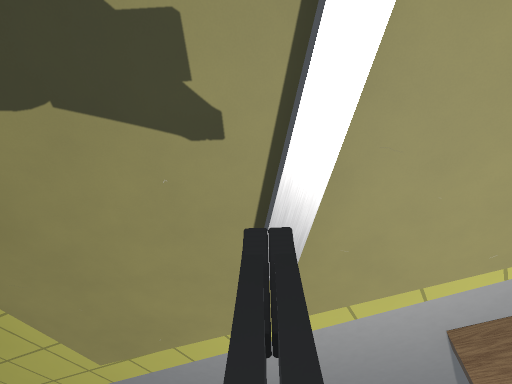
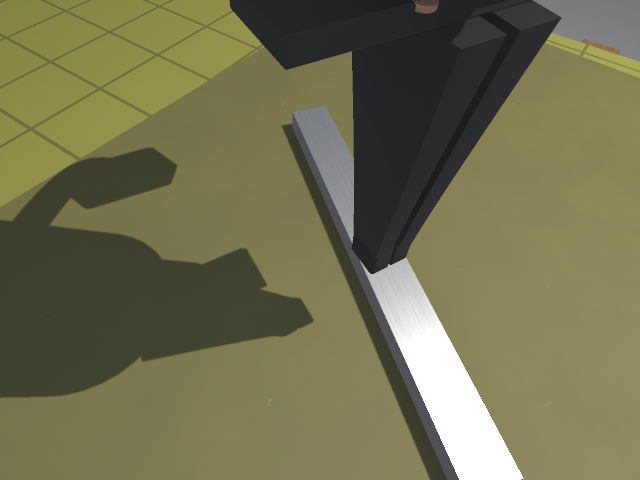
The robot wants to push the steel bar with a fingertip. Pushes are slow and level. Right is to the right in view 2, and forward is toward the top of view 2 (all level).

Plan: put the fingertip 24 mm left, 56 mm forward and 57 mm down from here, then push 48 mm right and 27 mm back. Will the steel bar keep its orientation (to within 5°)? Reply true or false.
true
